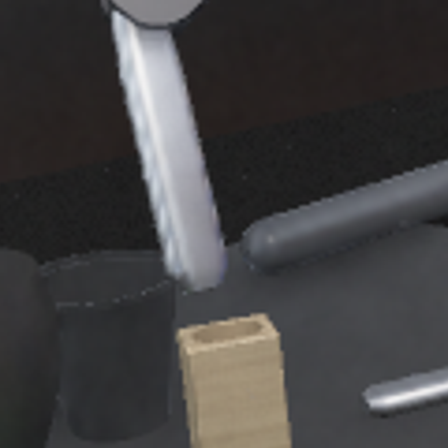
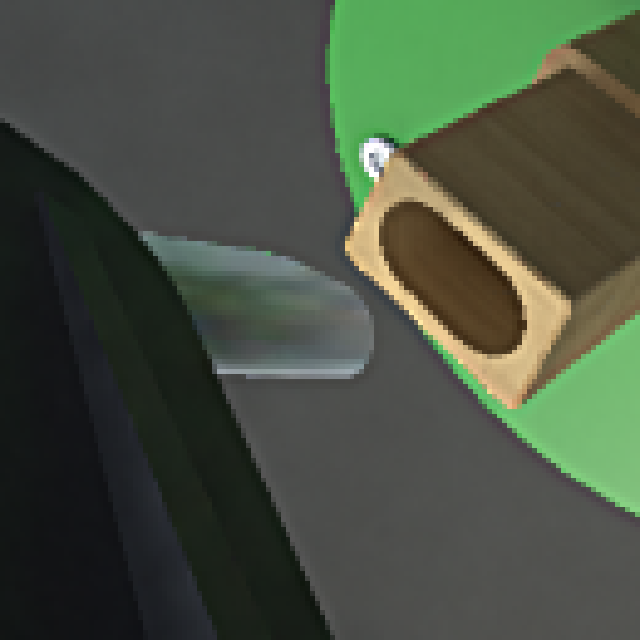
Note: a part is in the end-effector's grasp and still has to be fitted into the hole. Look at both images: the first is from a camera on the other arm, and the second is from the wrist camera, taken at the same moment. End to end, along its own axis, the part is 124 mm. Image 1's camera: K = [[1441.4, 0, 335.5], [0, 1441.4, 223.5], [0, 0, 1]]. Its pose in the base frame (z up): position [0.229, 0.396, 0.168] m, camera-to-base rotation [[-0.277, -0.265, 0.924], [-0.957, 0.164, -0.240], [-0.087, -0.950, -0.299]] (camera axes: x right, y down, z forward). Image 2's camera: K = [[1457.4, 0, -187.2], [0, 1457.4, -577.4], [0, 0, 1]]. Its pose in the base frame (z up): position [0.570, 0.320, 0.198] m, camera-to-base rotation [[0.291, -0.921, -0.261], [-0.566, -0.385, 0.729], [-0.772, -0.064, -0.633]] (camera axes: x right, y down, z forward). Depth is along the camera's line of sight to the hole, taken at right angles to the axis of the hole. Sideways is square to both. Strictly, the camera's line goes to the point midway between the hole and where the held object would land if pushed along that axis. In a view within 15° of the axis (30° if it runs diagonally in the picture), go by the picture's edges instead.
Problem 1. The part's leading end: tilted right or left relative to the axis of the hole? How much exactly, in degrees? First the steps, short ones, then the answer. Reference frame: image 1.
Leading end at (203, 289)
30 mm back along its center line: (165, 132)
If it were straight, that would be at (183, 132)
The difference has a component of 18.9 px left
At about 5.52 px/mm, that's 18.9 / 5.52 = 3.4 mm
Its tail end leans asin(3.4 / 30) = 7° that way, so its leading end points right
Answer: right, 7°

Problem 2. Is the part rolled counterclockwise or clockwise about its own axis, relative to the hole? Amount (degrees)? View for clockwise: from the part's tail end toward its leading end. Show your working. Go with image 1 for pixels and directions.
Across its leading end, its midline runs from (186, 293) to (219, 286)
Matched to the hole, that would run from (184, 294) to (222, 285)
So it's rolled about 23° counterclockwise
Answer: counterclockwise, 23°

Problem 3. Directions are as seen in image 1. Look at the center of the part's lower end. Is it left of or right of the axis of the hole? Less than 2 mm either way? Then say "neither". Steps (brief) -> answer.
Leading end at (203, 289), hole at (227, 331)
Gap along the axis ≈ 10.8 mm
Pushed straight in, it lands at (209, 344)
Its miss has a component of 18.8 px left
Scale that way ≈ 5.32 px/mm
Offset = 18.8 / 5.32 = 3.5 mm
Answer: left

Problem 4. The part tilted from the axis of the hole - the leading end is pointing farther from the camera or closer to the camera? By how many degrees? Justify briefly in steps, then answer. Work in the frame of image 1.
If it were straight, the part would be seen about 71° from end-on
It's seen about 92° from end-on
Its tail end leans 92 - 71 = 21° farther from the camera, so its leading end points closer to the camera
Answer: closer, 21°

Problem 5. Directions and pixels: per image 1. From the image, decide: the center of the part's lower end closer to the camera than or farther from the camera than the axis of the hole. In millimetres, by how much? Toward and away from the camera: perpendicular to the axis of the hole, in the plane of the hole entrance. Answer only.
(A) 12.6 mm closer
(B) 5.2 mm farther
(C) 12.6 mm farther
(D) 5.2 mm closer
D

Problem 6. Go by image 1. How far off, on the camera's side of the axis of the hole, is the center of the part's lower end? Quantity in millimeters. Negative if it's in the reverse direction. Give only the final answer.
5.2
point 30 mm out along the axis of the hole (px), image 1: (209, 180)
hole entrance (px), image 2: (449, 276)
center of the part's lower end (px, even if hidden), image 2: (322, 314)
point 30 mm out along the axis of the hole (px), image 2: (252, 398)
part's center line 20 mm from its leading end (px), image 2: (218, 305)
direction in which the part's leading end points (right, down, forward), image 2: [0.63, 0.43, 0.64]
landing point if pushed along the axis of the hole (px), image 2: (387, 276)
